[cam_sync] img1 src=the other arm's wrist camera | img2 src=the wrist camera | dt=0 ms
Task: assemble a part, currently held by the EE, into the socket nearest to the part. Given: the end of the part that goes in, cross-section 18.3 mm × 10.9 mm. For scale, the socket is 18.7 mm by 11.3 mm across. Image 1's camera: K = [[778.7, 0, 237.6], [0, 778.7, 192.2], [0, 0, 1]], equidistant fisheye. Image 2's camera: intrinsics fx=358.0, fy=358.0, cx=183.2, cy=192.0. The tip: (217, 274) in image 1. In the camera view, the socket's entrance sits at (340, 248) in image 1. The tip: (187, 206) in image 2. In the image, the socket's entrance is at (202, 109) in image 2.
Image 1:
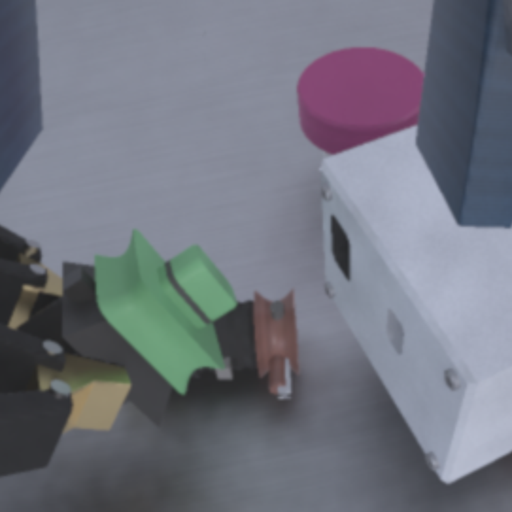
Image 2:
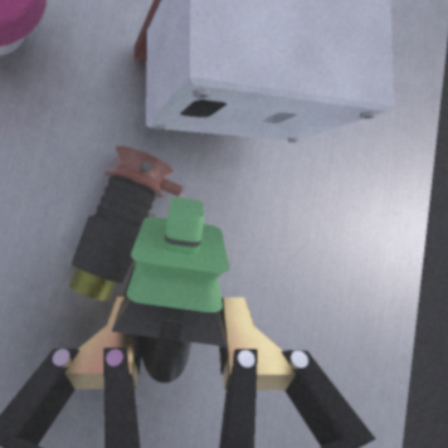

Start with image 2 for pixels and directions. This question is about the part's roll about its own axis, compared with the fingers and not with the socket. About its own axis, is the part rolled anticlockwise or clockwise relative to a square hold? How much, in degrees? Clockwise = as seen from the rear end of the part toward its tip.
1 degree anticlockwise

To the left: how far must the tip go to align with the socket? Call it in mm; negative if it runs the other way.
-5

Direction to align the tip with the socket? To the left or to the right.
right

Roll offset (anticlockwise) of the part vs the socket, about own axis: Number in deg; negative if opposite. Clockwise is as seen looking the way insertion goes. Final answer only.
19

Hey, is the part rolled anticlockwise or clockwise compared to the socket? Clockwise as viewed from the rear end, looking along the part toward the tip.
anticlockwise

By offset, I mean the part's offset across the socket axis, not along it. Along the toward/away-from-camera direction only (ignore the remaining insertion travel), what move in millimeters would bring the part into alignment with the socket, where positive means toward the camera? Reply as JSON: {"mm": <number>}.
{"mm": -3}

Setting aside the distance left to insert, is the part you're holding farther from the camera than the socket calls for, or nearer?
Nearer

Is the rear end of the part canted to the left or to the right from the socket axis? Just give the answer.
left

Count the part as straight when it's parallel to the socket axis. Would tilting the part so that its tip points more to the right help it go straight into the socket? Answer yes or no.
no

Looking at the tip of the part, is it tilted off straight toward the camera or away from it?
Toward

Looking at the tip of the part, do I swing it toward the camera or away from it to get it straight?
Away
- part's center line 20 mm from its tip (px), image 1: (152, 315)
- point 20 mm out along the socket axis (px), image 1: (269, 276)
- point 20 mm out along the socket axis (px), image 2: (201, 170)
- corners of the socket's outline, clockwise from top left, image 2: (177, 115), (196, 98), (230, 102), (207, 118)
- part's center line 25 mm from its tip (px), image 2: (176, 277)
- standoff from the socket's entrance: 32 mm
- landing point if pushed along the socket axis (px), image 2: (187, 106)
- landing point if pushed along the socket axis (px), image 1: (331, 230)
